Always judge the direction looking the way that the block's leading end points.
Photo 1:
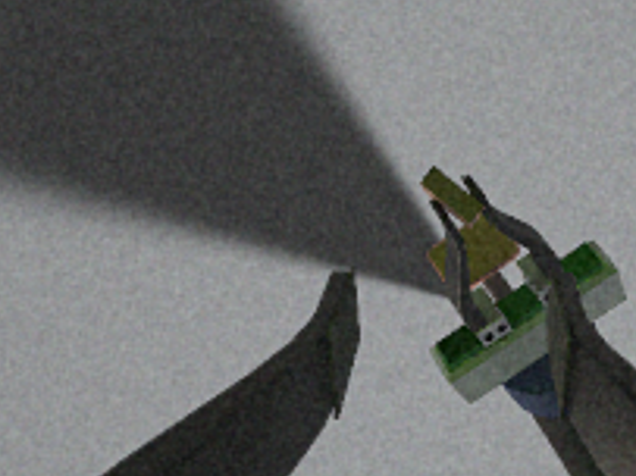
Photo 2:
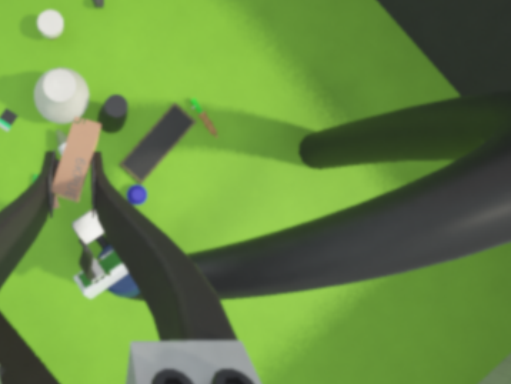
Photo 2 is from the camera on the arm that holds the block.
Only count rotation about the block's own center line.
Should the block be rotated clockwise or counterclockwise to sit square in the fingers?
counterclockwise
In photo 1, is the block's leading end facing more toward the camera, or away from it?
toward
